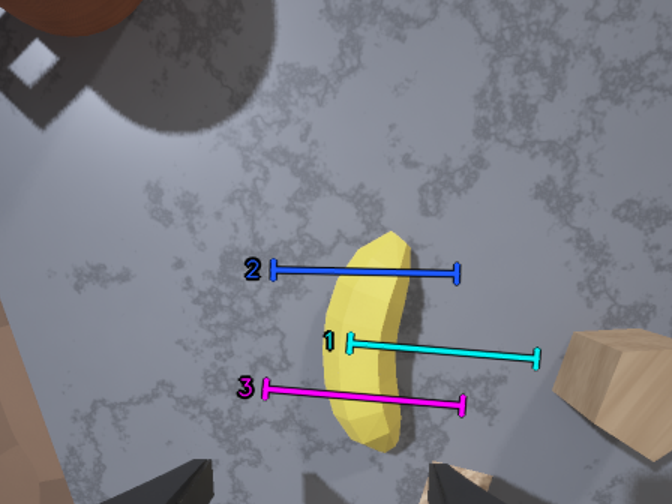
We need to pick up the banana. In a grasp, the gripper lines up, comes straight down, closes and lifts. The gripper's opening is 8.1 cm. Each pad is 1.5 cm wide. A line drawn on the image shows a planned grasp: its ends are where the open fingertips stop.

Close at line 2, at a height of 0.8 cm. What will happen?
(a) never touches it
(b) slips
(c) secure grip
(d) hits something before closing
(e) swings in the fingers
c
